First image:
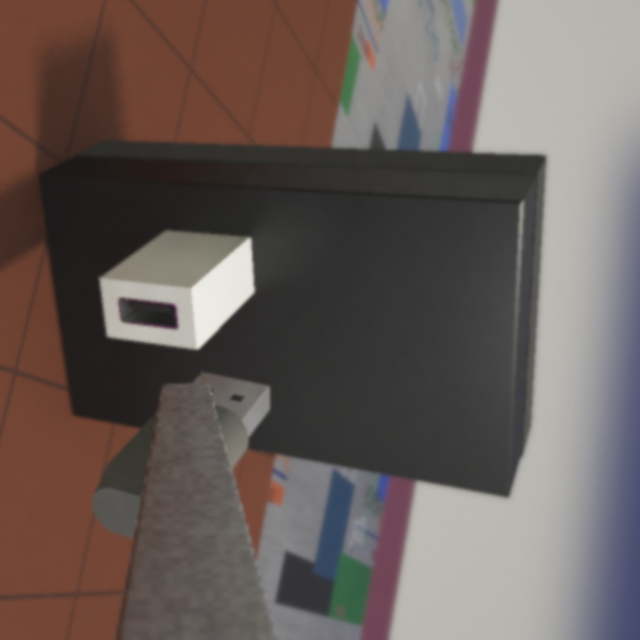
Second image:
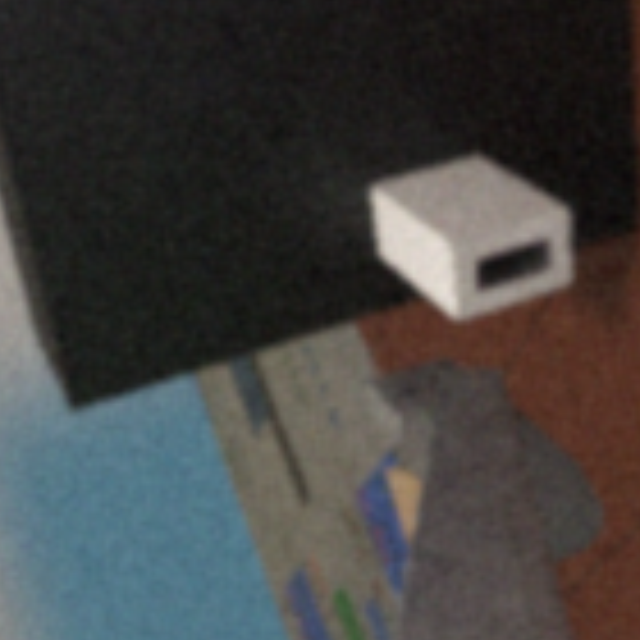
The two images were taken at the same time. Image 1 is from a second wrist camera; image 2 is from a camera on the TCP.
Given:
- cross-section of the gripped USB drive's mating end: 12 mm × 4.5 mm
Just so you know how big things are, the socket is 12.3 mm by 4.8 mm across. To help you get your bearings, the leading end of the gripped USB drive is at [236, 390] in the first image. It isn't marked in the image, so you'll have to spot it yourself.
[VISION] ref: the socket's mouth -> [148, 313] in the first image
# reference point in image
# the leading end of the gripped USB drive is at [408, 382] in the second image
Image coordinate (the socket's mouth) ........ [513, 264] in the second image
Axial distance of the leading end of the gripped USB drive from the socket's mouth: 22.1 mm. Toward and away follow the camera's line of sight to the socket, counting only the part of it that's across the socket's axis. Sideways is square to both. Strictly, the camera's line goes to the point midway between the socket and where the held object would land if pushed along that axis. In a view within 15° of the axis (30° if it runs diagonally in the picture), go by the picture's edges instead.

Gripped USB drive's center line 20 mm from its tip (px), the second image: [483, 458]
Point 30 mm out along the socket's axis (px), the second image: [627, 345]
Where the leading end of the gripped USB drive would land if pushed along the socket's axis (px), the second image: [342, 314]
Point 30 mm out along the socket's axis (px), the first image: [64, 383]
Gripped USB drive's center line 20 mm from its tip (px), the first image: [182, 453]
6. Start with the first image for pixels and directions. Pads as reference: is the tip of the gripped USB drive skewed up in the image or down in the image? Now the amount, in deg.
0 deg
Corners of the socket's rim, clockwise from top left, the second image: [476, 261], [547, 239], [548, 267], [479, 290]
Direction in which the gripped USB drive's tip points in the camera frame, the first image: [0.45, -0.37, 0.81]
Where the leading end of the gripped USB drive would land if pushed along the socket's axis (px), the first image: [283, 334]
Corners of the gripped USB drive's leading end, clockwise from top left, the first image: [202, 371], [270, 385], [270, 409], [203, 395]
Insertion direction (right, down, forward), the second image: [-0.46, -0.33, 0.82]
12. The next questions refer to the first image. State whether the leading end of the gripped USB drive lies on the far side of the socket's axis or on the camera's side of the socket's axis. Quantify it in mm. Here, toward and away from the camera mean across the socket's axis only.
19.2 mm to the camera's side
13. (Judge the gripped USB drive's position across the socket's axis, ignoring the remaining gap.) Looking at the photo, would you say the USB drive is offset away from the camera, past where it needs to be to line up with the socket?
No
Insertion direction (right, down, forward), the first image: [0.45, -0.37, 0.81]
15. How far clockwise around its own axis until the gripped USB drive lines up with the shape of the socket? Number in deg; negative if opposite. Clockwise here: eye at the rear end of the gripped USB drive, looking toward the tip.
-3
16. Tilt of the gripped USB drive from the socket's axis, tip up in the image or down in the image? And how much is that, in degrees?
0 deg
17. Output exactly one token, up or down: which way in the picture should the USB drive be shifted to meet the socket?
up
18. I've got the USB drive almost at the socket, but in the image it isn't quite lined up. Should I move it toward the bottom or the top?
top
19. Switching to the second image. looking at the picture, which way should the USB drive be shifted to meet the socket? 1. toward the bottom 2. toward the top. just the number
2
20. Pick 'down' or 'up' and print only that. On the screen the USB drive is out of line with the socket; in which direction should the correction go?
up
